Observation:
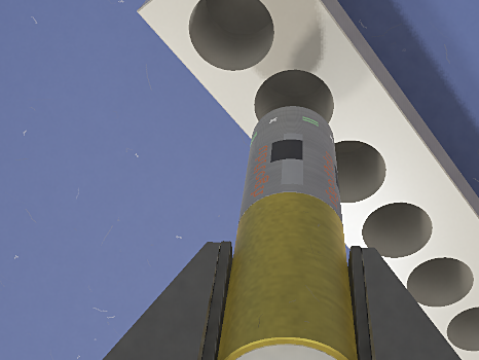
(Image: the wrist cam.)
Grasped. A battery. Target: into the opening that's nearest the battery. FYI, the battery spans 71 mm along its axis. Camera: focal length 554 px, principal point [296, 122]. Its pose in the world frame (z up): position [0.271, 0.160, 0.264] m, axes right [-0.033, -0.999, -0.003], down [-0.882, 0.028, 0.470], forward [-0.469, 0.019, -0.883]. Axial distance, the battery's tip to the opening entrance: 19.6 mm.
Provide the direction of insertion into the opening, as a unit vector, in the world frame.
[0.00, 0.00, -1.00]
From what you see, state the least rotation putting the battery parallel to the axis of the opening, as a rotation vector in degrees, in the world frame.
[0, 0, 0]
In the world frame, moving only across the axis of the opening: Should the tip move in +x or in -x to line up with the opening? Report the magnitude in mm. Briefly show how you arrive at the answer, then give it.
Move right ≈ 0.2 mm, along [-0.05, -1.00, 0.00]
Move away from the camera ≈ -0.4 mm, along [-1.00, 0.05, 0.00]
x: 0.2 × -0.05 + -0.4 × -1.0 = 0.4 mm
Answer: +x, 0.4 mm
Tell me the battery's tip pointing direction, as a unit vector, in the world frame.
[0.01, 0.00, -1.00]
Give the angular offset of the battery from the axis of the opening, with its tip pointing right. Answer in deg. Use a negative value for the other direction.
0
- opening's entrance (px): [294, 106]
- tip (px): [292, 142]
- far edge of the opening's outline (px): [293, 141]
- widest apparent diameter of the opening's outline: 80 px
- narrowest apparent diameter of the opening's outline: 71 px
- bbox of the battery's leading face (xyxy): [251, 105, 333, 176]
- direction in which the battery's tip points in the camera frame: [0.01, -0.48, 0.88]
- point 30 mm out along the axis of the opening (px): [293, 162]
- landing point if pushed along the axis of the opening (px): [293, 107]
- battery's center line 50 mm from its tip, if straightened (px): [290, 285]
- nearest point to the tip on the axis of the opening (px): [293, 140]
